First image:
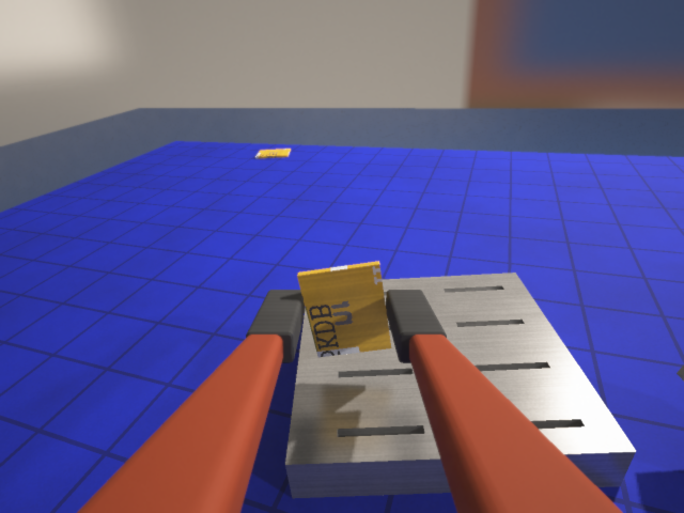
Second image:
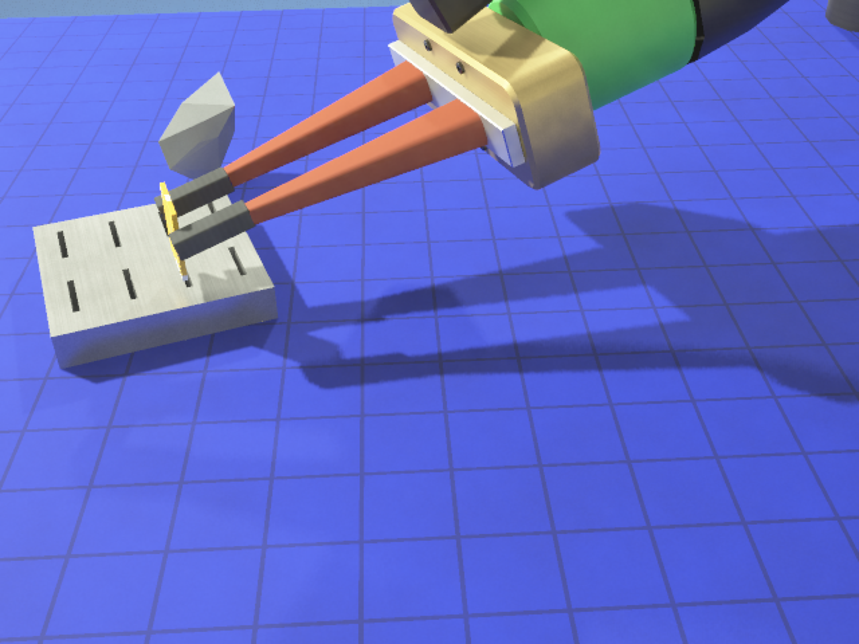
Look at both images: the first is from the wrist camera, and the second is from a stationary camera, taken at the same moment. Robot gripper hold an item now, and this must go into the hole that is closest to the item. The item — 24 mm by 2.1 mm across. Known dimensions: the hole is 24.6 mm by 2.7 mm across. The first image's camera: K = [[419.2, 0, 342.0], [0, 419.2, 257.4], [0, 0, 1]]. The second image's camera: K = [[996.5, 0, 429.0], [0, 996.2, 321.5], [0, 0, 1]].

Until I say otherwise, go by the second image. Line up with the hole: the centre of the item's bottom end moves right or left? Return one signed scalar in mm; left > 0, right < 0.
-1.3

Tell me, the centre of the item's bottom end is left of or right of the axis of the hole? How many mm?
1.3 mm left

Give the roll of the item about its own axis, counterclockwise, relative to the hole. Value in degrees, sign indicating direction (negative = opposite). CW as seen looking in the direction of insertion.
0

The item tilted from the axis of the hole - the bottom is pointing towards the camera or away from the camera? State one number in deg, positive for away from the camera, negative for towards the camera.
6

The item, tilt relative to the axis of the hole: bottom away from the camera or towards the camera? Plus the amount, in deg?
6 degrees away

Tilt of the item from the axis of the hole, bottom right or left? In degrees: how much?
0 degrees

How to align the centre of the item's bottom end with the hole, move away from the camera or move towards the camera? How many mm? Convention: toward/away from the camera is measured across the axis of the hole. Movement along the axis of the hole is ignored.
6.6 mm away

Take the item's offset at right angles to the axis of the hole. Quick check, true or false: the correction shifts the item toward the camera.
False
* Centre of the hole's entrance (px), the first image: (375, 372)
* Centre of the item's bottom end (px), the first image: (354, 351)
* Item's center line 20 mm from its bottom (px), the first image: (344, 301)
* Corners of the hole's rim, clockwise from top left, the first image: (338, 371), (412, 368), (413, 374), (338, 377)
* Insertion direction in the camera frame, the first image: [0.06, 0.86, 0.50]
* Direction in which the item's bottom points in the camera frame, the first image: [0.16, 0.86, 0.49]
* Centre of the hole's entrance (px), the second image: (184, 272)
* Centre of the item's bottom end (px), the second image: (179, 263)
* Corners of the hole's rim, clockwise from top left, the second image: (175, 258), (182, 257), (193, 286), (186, 287)
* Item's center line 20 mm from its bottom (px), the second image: (172, 223)
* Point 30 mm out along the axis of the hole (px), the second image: (172, 208)
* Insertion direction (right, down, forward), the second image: [0.02, 0.82, 0.58]
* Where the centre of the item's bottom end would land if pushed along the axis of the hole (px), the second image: (182, 280)
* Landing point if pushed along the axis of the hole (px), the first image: (355, 369)
